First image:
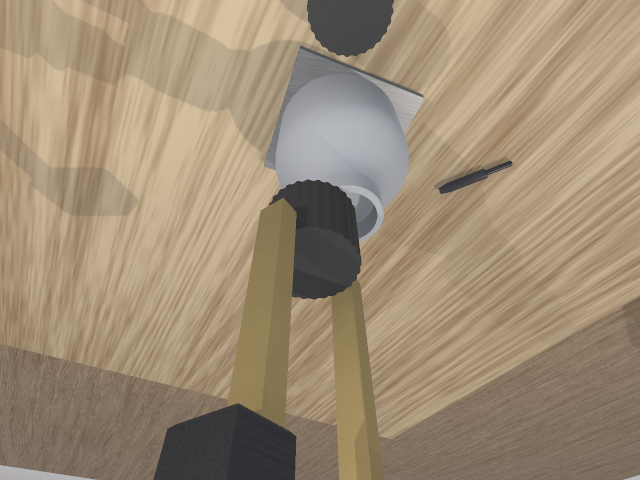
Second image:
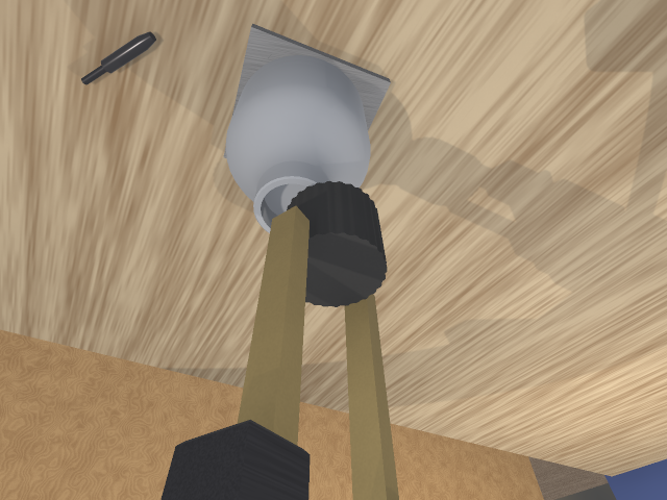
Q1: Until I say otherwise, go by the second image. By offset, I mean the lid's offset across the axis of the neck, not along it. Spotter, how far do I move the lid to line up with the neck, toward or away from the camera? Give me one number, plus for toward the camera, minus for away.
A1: +2 mm
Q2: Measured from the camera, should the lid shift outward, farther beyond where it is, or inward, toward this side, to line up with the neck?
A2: Inward
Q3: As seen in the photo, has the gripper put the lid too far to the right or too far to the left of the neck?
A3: It has put it too far to the right.
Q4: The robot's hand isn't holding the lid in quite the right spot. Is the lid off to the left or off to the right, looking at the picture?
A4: It's off to the right.
